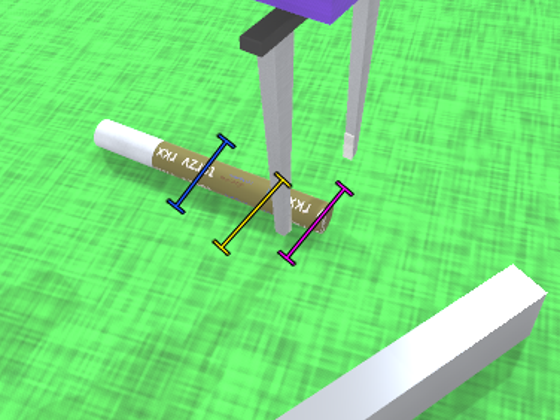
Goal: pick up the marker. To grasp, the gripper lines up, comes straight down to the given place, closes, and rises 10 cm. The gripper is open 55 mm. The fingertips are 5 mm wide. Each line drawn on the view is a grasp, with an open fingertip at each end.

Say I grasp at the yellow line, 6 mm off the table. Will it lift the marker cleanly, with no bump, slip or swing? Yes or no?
Yes
